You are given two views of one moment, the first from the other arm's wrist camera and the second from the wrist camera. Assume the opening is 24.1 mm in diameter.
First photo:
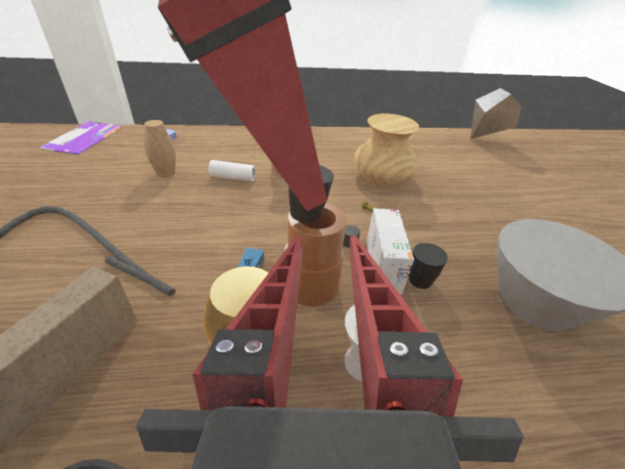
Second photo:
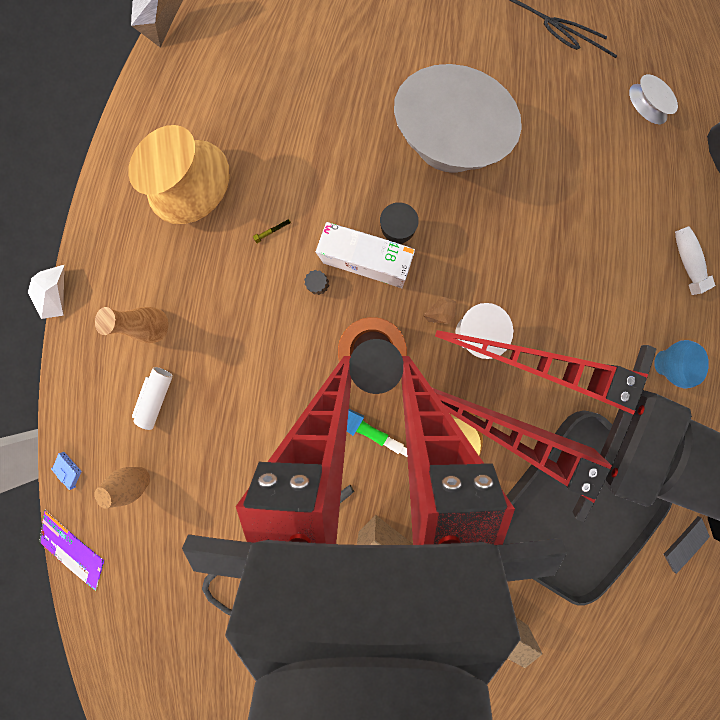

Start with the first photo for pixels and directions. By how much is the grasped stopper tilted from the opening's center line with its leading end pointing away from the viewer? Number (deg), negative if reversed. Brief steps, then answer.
If it were straight, the grasped stopper would be seen about 54° from end-on
It's seen about 57° from end-on
Its back end leans 57 - 54 = 3° away from the viewer, so its leading end points toward the viewer
=> -3
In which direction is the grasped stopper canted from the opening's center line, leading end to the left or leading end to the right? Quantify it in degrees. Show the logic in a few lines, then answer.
Leading end at (304, 214)
10 mm back along its center line: (307, 200)
If it were straight, that would be at (305, 201)
The difference has a component of 1.8 px to the right
At about 1.69 px/mm, that's 1.8 / 1.69 = 1.1 mm
Its back end leans asin(1.1 / 10) = 6° that way, so its leading end points to the left
=> 6° left
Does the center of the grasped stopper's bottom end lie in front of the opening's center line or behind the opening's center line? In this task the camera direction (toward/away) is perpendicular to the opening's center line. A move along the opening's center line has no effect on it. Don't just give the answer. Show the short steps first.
Leading end at (304, 214), opening at (317, 217)
Gap along the axis ≈ 5.7 mm
Pushed straight in, it lands at (304, 222)
Its miss has a component of 5.9 px toward the viewer
Scale that way ≈ 0.96 px/mm
Offset = 5.9 / 0.96 = 6.1 mm
=> in front
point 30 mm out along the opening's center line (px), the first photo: (320, 175)
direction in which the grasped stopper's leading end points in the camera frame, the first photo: [-0.17, 0.79, 0.59]
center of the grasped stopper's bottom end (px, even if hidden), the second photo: (377, 370)
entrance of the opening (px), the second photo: (372, 351)
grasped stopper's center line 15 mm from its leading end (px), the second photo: (377, 368)
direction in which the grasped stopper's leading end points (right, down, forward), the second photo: [0.07, 0.09, 0.99]
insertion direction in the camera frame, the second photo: [0.05, -0.03, 1.00]
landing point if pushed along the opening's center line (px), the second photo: (377, 369)
